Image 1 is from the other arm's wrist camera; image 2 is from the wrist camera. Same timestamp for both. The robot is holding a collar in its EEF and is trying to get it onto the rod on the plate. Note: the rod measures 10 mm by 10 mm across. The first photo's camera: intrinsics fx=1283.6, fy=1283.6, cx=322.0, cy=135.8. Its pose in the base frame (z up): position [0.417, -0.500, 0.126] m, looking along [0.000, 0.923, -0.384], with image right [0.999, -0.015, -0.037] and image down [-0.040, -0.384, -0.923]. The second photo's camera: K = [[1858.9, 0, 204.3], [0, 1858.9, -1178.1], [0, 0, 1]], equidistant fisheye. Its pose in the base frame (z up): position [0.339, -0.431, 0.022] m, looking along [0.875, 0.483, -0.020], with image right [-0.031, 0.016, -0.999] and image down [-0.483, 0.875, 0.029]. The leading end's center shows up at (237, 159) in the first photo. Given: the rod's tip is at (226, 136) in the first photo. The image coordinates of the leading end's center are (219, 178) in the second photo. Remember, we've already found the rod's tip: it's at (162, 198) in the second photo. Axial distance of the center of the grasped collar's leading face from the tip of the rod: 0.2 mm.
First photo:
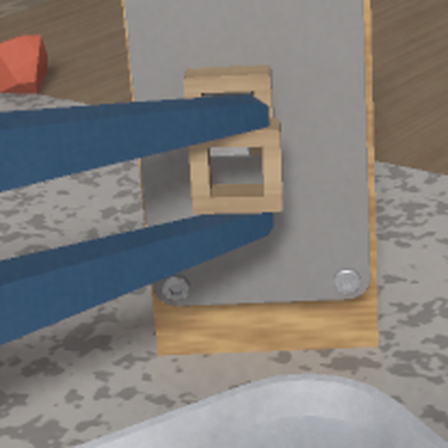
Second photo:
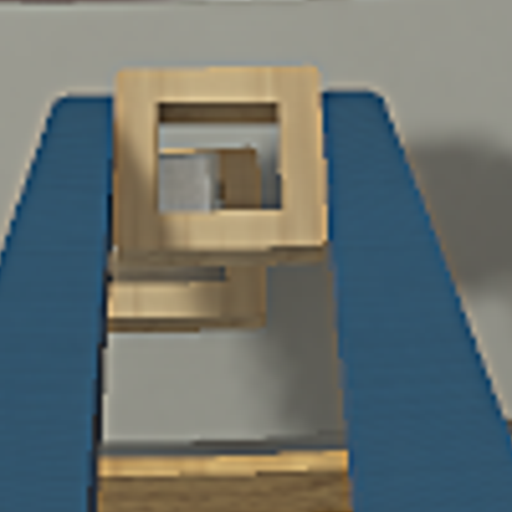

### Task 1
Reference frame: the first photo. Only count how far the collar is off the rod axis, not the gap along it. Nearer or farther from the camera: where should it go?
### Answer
nearer
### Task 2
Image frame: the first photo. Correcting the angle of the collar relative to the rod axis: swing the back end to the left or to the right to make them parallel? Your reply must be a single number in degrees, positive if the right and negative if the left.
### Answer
0
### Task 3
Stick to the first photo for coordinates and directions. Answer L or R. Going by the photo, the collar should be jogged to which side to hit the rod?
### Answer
L
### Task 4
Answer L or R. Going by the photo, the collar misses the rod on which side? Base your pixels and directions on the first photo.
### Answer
R
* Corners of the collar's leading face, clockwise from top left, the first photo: (190, 119), (280, 117), (283, 198), (195, 200)
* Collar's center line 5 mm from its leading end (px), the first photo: (236, 169)
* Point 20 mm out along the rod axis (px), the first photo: (220, 177)
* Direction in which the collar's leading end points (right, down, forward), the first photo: [-0.01, -0.39, 0.92]
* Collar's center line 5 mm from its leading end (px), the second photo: (218, 160)
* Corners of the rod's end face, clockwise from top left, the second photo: (114, 158), (207, 156), (210, 238), (115, 240)
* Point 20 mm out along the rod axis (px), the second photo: (153, 125)
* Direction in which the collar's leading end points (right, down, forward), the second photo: [0.01, 0.88, 0.48]
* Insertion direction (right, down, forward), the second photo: [0.02, 0.88, 0.48]
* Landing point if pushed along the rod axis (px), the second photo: (219, 178)
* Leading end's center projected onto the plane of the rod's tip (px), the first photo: (237, 159)
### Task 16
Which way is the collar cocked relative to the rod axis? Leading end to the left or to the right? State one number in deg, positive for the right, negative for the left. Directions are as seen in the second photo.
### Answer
0
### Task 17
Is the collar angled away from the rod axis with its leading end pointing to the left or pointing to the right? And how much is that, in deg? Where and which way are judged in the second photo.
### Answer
0 deg
